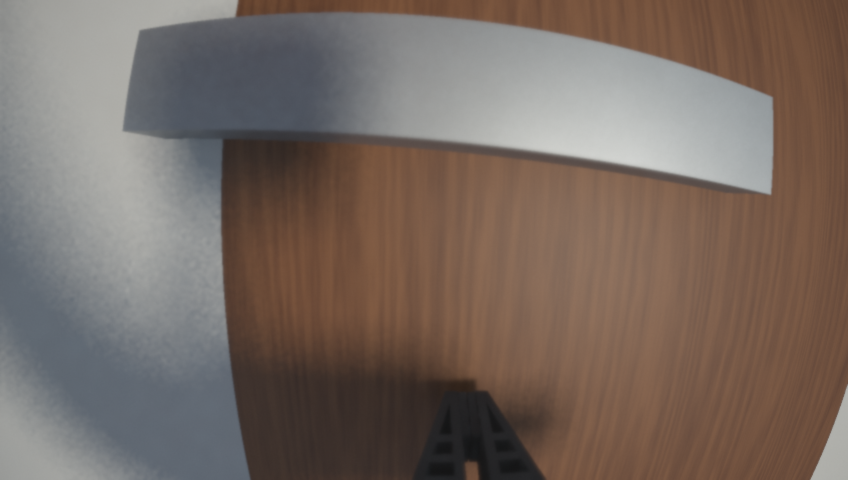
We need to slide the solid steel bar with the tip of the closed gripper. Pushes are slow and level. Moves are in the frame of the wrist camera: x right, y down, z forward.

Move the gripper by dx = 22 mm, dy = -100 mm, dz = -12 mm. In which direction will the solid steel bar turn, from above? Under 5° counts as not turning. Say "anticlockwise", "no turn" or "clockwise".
anticlockwise
